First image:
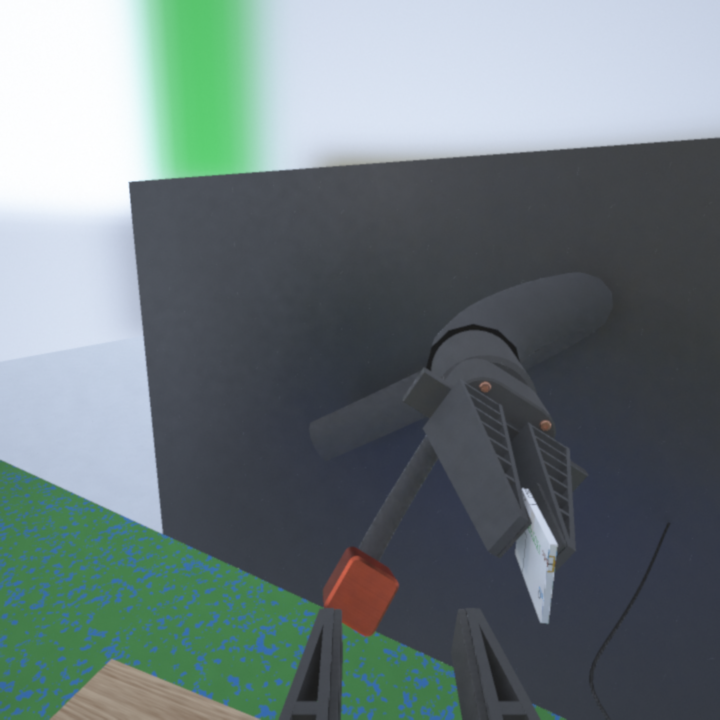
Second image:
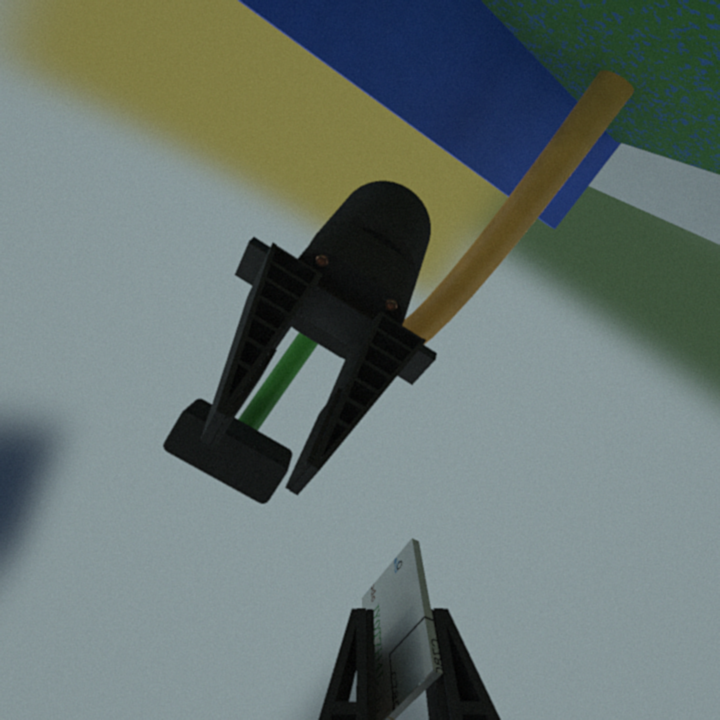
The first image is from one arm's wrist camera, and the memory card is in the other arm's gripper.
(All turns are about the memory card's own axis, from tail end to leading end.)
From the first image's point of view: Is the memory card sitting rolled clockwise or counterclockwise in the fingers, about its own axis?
counterclockwise
